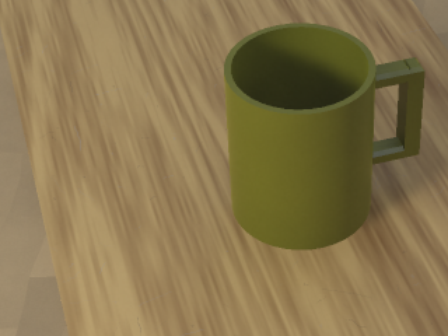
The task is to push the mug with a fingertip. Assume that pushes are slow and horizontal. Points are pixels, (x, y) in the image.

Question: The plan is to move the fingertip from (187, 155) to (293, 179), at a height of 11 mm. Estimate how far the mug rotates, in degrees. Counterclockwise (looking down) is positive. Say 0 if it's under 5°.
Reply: 0
